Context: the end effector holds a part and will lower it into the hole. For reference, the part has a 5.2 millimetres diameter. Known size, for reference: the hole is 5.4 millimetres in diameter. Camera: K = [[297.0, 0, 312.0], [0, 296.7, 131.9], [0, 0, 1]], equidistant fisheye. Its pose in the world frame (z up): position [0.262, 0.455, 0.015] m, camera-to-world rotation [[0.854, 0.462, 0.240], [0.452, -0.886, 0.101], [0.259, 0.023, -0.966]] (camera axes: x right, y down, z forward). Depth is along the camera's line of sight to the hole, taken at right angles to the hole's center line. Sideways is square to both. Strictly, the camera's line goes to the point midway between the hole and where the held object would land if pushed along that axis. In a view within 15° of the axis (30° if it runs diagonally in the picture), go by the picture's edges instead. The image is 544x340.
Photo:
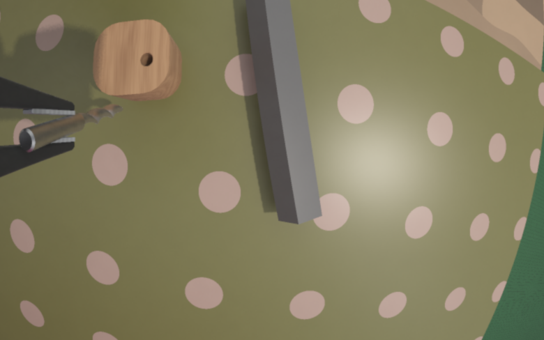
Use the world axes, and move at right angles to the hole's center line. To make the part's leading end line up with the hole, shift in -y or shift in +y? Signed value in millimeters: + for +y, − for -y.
22.4

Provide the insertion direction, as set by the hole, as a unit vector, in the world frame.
[0.00, 0.00, -1.00]

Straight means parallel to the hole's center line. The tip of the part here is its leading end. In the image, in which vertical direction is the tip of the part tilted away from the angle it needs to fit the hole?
Up

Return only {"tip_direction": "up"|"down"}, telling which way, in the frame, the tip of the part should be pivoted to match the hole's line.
{"tip_direction": "down"}

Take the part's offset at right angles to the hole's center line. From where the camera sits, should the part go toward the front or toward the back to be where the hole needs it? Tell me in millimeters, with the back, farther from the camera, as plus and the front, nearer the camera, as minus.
-2.9 mm

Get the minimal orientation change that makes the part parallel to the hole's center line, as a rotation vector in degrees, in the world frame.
[-8, -4, 0]

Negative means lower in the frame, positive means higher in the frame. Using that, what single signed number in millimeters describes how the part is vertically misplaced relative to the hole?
-22.2 mm
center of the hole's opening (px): [146, 59]
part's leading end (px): [117, 109]
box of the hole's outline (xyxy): [140, 52, 152, 66]
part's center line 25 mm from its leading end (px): [88, 118]
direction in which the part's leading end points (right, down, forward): [-0.25, -0.18, 0.95]
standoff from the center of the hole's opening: 2.0 mm
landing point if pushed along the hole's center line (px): [119, 109]
